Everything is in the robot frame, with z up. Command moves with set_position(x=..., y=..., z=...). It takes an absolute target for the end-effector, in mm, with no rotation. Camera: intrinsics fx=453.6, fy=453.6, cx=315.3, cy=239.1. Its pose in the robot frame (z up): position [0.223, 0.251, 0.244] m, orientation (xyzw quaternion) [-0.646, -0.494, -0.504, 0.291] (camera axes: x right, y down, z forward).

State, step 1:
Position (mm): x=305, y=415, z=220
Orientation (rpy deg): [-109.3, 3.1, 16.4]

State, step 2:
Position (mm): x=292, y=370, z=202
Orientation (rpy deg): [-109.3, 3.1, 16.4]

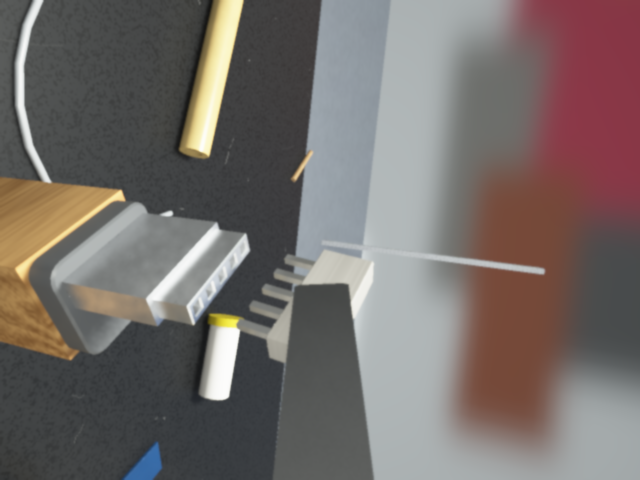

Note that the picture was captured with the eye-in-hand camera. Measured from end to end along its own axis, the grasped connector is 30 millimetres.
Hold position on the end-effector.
set_position(x=292, y=370, z=202)

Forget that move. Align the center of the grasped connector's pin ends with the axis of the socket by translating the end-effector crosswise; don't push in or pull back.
set_position(x=292, y=374, z=202)
